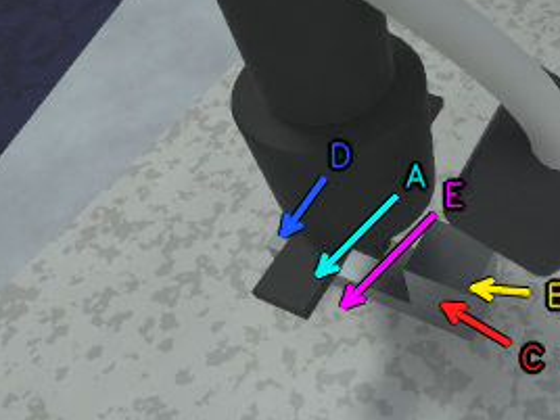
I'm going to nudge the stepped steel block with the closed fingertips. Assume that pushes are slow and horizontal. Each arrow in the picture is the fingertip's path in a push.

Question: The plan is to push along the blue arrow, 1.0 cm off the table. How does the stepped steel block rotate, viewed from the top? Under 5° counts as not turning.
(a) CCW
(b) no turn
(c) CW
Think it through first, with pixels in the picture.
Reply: The push goes from (323, 179) to (283, 233).
In the picture, it goes mostly down.
The center of mass is at (406, 271). Projected to the push's height, it's at (407, 278).
The push's line passes left of the center of mass.
Pushing down, left of the center of mass, turns it counterclockwise.
Answer: a
